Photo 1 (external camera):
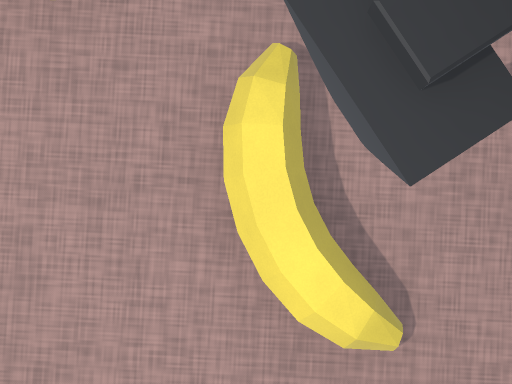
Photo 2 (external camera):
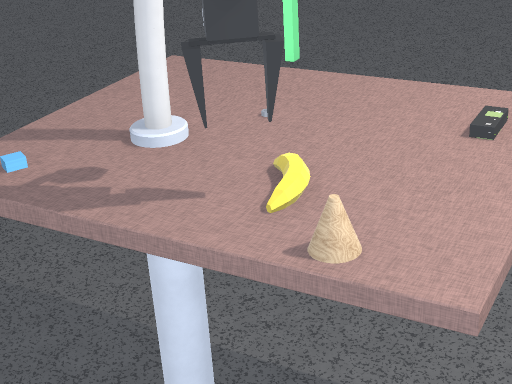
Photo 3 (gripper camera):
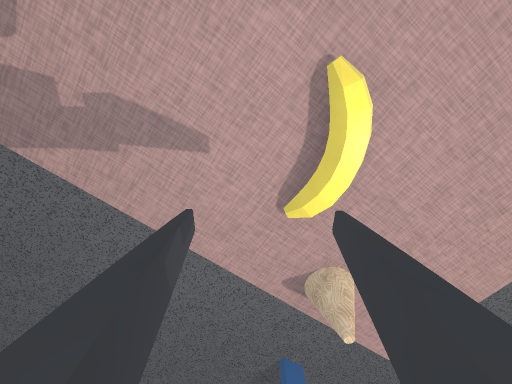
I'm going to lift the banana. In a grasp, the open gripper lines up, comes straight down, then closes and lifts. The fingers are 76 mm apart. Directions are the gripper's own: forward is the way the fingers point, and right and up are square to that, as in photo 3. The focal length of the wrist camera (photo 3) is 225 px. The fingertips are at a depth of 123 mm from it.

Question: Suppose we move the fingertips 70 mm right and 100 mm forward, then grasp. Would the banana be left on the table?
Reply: No.

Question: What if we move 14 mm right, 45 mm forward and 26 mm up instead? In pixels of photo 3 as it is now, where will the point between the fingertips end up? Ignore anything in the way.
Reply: (283, 153)

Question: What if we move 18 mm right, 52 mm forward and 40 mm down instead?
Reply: (282, 230)

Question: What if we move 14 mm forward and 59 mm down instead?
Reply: (261, 282)

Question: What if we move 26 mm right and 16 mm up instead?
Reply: (315, 193)

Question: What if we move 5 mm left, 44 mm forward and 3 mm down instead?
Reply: (255, 192)

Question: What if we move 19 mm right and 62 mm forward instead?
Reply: (285, 180)

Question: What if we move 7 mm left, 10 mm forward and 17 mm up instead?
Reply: (250, 185)

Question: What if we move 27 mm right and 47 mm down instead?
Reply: (304, 285)
